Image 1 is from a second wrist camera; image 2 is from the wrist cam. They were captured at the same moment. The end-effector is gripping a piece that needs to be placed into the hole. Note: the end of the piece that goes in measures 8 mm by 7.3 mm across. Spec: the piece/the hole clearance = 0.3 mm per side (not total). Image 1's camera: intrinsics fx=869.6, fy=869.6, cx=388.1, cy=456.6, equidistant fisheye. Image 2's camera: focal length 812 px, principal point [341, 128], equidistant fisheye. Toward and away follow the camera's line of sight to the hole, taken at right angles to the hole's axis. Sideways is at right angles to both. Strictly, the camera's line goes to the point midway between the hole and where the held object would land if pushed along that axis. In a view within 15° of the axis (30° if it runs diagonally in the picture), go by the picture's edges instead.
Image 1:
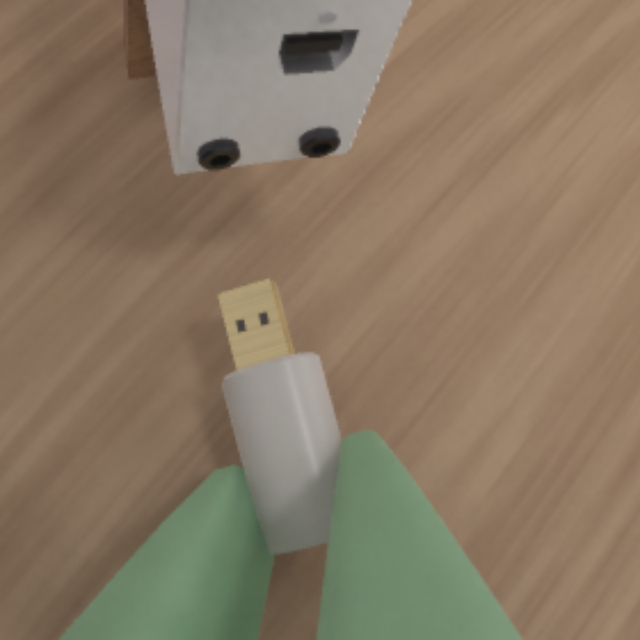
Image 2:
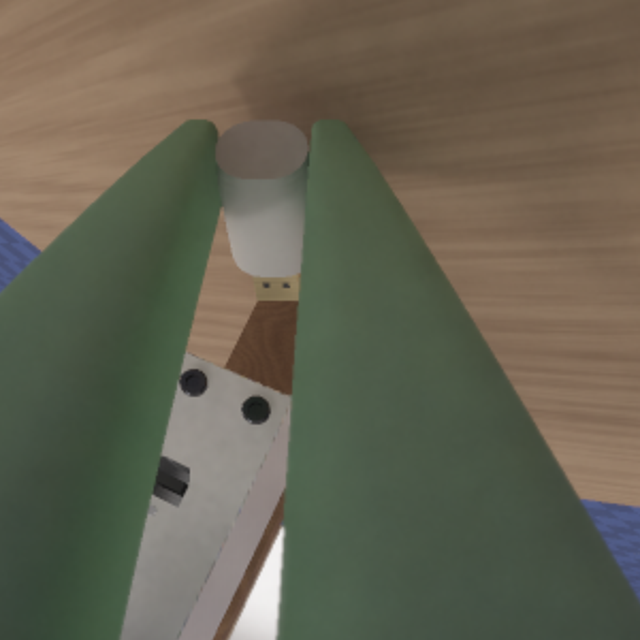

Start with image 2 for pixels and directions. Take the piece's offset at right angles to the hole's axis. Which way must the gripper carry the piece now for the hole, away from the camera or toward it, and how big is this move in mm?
Toward the camera, 21 mm.

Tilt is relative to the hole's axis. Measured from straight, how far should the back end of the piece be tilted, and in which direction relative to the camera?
7.4°, toward the camera

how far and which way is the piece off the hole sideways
36 mm right

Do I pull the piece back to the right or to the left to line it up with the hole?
left

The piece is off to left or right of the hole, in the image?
Right

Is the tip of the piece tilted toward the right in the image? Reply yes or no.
no

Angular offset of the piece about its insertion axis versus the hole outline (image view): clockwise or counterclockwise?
counterclockwise

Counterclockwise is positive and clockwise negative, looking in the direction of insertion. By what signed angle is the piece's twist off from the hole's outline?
+22.8°

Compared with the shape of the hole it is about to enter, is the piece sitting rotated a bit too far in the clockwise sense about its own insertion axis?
No
